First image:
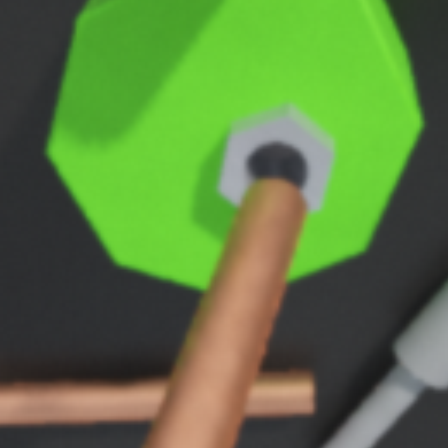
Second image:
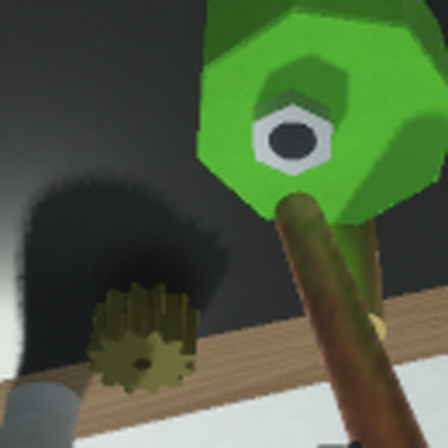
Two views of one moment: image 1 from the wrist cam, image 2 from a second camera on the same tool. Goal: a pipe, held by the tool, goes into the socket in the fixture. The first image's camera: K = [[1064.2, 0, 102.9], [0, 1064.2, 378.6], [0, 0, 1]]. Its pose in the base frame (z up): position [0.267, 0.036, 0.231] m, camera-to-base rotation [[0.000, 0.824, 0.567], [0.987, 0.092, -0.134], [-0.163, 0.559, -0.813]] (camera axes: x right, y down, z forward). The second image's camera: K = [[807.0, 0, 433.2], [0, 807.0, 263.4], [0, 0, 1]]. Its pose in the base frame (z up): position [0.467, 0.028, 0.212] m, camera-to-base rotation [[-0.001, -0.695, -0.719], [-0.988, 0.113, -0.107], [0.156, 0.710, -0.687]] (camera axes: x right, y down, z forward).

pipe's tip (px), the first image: (274, 206)
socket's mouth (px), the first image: (275, 172)
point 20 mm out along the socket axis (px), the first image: (271, 221)
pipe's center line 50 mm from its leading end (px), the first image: (191, 437)
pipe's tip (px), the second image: (297, 213)
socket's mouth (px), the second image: (292, 141)
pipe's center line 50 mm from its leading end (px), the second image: (346, 337)
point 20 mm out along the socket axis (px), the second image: (296, 194)
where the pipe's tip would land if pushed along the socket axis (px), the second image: (293, 153)
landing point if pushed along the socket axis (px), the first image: (278, 153)

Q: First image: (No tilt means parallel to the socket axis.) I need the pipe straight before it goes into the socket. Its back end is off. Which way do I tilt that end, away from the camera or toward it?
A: Toward the camera.

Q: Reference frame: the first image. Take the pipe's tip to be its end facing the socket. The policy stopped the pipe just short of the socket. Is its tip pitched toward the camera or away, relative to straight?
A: Its tip is pitched toward the camera.

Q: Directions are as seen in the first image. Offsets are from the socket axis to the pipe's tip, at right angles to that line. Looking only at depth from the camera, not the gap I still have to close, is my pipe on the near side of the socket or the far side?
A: It's on the near side.

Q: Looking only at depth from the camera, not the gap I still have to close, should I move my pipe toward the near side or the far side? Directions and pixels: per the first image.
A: Toward the far side.

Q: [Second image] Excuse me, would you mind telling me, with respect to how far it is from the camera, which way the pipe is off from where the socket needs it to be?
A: Too far from the camera

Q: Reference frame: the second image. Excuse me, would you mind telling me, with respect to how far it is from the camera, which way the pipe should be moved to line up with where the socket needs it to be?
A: Nearer the camera
